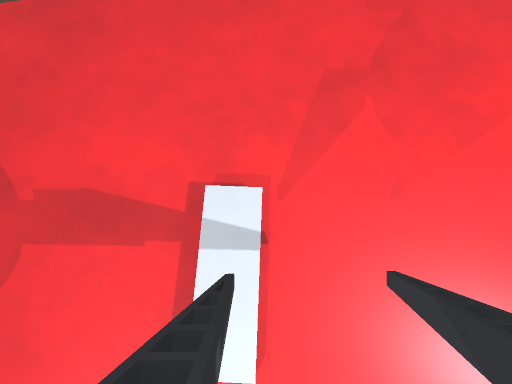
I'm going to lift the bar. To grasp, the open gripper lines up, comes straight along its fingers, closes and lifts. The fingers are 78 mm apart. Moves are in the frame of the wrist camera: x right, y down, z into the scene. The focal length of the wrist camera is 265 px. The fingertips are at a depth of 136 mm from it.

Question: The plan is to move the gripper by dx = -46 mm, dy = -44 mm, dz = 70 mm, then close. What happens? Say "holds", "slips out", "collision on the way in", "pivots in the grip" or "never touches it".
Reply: holds
